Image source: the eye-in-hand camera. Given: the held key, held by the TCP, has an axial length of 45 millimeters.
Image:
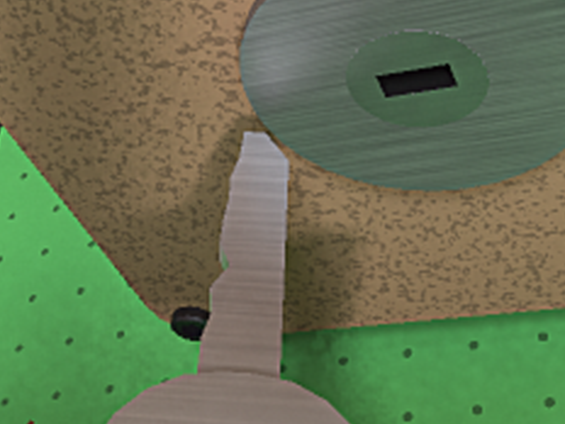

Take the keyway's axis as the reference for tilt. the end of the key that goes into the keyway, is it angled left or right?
left
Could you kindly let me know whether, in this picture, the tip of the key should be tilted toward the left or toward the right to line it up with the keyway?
The tip should be tilted toward the right.
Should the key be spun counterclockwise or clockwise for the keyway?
Counterclockwise
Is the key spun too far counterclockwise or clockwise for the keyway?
Clockwise
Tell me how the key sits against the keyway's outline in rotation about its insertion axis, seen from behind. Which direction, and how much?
Clockwise, 24 degrees
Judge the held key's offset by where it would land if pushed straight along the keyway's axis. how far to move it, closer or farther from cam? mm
closer, 8.0 mm
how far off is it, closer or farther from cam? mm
farther, 8.0 mm
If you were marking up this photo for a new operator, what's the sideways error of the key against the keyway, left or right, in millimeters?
Left, 13.7 mm
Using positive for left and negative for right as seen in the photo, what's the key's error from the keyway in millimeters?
+13.7 mm
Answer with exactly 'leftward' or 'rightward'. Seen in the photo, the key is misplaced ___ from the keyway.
leftward
